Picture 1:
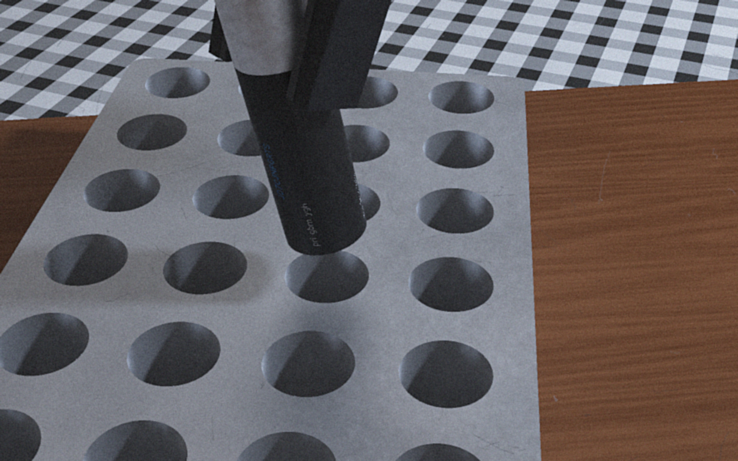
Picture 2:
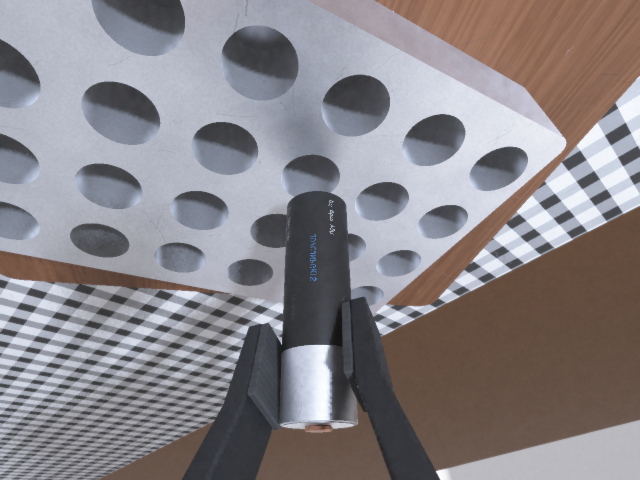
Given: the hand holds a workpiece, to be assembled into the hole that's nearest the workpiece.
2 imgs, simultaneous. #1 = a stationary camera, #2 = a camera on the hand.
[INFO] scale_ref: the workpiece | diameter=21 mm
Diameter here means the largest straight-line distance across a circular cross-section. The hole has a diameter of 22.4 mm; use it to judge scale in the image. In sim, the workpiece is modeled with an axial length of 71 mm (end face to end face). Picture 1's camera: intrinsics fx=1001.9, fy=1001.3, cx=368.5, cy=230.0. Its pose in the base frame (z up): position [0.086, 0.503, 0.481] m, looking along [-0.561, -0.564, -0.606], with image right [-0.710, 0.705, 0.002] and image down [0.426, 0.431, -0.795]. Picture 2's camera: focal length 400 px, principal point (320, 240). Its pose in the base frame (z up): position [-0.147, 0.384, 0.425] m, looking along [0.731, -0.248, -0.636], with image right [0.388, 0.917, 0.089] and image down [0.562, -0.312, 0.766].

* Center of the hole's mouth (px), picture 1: (326, 275)
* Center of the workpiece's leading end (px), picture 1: (326, 230)
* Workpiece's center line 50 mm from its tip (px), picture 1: (279, 56)
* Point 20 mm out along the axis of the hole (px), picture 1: (325, 214)
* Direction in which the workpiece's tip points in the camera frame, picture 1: [0.19, 0.79, 0.59]
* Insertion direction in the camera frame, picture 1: [0.00, 0.80, 0.61]
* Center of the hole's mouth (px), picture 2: (310, 178)
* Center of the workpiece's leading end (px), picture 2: (316, 208)
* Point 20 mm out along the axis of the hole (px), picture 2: (314, 217)
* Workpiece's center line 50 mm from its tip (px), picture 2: (317, 350)
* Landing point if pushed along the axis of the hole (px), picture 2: (313, 178)
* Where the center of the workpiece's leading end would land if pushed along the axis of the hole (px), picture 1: (328, 277)

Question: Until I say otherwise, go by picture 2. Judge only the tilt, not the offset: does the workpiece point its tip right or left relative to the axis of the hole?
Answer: Right

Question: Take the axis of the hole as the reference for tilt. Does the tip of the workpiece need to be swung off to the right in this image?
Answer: No.

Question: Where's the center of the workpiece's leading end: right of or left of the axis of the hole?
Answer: Right

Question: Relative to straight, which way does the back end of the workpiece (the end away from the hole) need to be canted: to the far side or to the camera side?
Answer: Camera side

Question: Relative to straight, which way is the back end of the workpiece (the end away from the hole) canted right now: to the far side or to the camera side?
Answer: Far side

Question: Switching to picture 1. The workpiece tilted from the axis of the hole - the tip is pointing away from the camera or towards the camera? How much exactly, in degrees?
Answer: Towards, 1 deg
